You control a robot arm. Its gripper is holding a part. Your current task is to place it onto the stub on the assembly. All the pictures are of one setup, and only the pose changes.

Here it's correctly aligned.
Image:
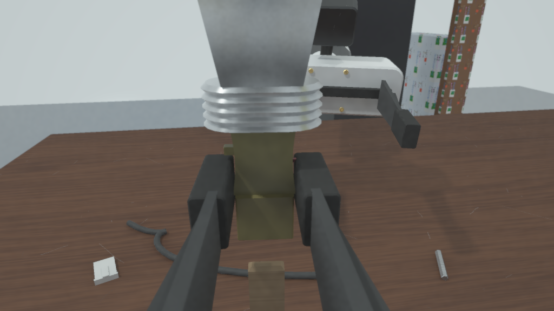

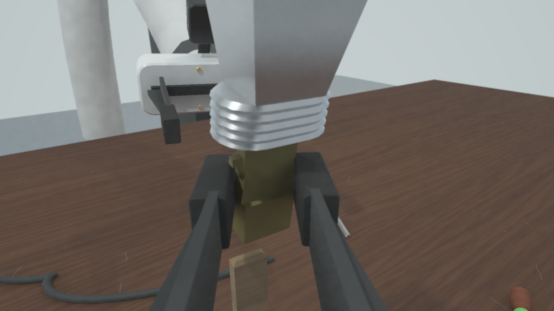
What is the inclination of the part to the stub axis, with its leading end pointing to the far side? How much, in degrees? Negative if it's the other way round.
9
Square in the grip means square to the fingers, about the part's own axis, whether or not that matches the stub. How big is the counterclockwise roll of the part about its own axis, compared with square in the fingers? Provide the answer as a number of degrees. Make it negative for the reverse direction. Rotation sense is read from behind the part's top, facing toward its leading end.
29
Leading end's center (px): [260, 226]

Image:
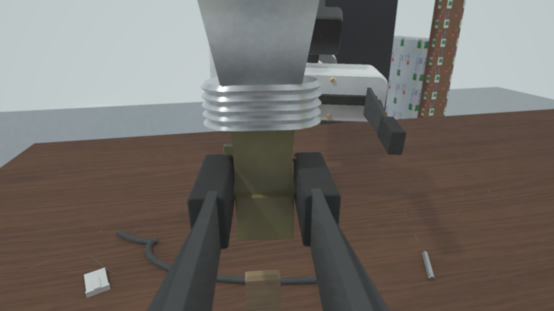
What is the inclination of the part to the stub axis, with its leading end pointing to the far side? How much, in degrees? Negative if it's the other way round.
-1
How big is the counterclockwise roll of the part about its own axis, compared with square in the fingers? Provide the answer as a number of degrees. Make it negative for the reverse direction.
0
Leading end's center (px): [265, 231]

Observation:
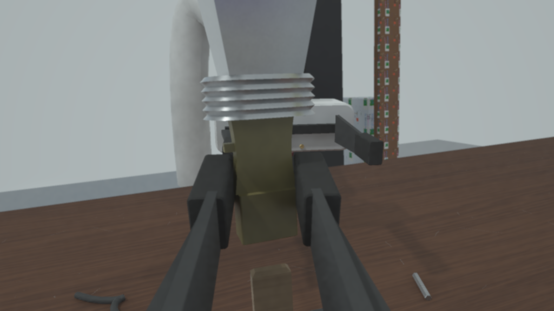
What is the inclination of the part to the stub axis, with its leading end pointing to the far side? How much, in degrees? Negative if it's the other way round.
0
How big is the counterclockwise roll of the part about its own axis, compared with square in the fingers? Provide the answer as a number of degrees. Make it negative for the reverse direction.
16
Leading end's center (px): [266, 234]

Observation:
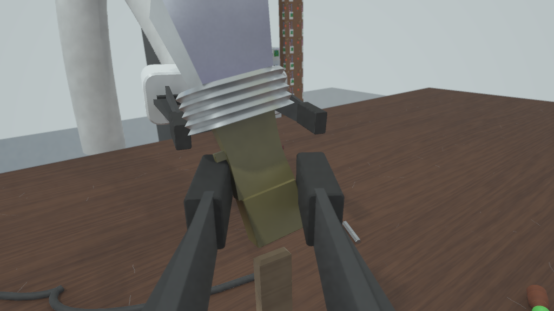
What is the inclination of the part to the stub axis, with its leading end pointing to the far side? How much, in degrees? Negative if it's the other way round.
-11
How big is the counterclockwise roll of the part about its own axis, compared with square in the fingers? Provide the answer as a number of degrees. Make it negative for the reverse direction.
21
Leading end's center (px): [278, 232]
